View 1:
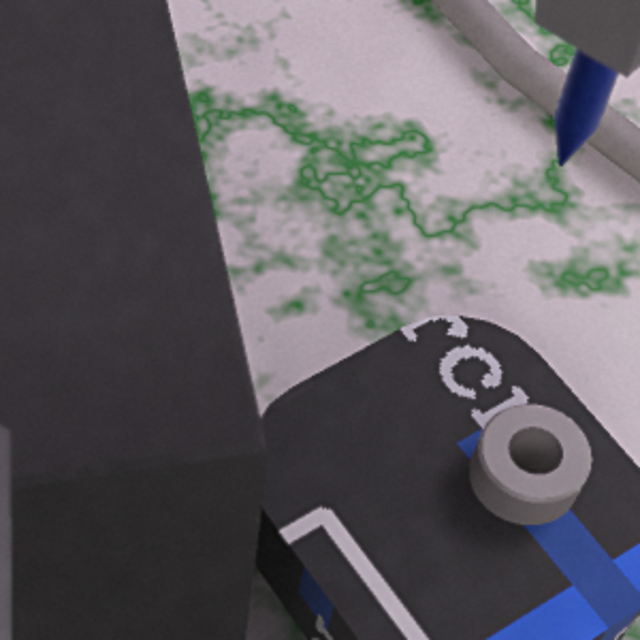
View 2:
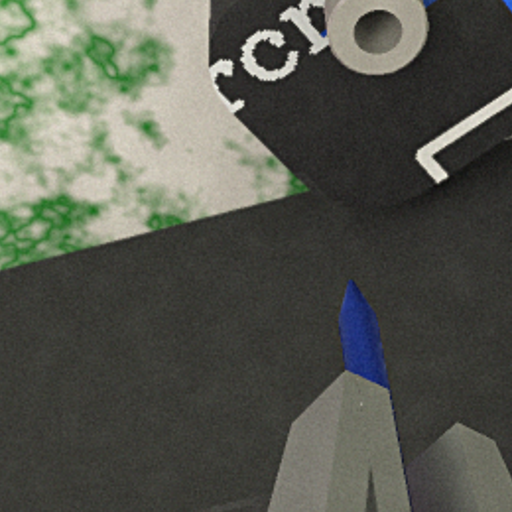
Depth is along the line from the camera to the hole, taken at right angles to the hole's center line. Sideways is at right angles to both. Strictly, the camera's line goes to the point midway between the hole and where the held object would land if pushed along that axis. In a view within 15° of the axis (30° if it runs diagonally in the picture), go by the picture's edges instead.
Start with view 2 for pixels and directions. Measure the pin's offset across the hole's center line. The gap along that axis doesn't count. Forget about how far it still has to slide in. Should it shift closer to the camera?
Yes

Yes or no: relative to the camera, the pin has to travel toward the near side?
Yes

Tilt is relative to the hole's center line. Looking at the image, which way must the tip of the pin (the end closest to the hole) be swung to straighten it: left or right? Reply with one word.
right

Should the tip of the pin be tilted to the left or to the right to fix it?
The tip should be tilted to the right.

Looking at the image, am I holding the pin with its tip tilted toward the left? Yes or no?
Yes

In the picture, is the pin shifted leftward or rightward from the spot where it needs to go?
It's shifted leftward.
